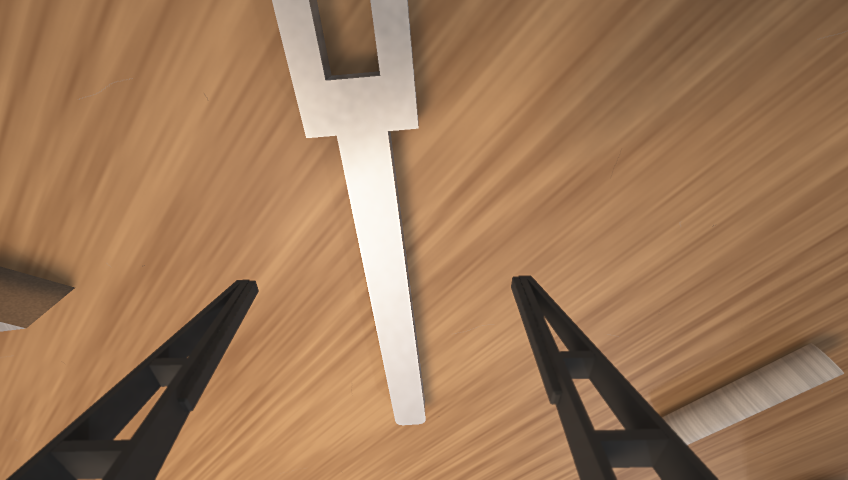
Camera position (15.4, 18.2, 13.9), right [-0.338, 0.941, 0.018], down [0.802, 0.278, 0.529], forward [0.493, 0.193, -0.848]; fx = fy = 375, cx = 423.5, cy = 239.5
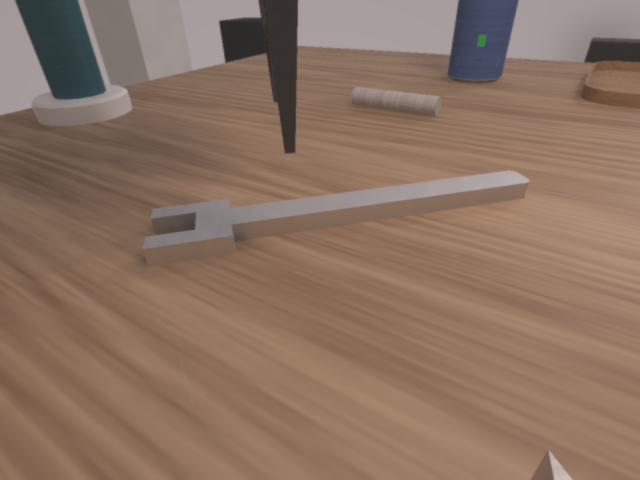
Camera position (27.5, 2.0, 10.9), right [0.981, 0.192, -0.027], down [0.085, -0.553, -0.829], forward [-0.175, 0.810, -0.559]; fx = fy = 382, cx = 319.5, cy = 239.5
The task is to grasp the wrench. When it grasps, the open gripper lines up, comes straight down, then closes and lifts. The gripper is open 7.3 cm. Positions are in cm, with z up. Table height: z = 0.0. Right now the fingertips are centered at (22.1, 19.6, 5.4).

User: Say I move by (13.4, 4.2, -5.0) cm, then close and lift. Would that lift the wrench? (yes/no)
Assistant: no
